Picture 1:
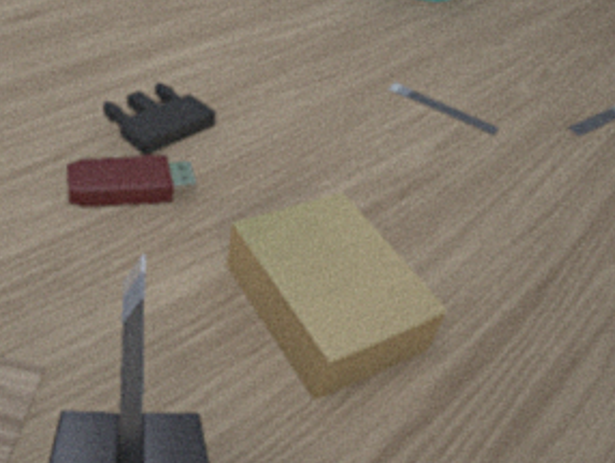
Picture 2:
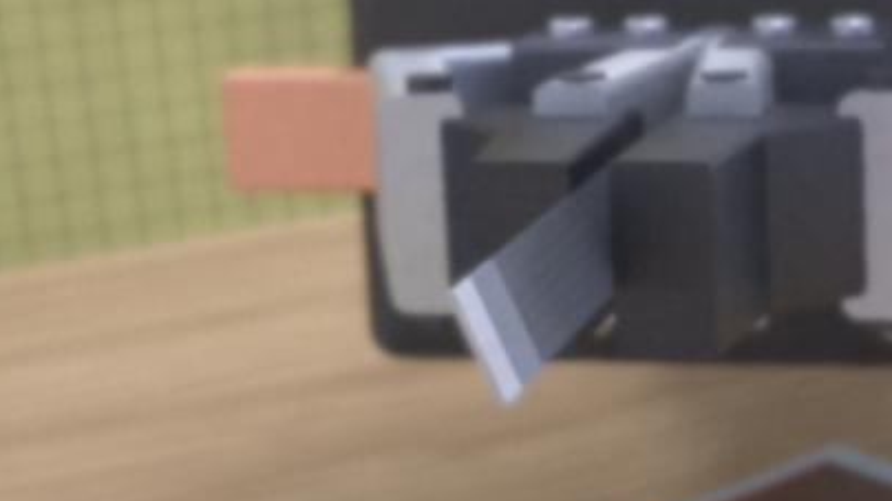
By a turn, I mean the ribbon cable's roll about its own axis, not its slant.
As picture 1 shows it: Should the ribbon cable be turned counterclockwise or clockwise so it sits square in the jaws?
Counterclockwise
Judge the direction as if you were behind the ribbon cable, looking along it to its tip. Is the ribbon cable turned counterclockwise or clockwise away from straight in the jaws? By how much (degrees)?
Clockwise, 23 degrees
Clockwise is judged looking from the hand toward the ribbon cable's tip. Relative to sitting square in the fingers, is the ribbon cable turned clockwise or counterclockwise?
Clockwise
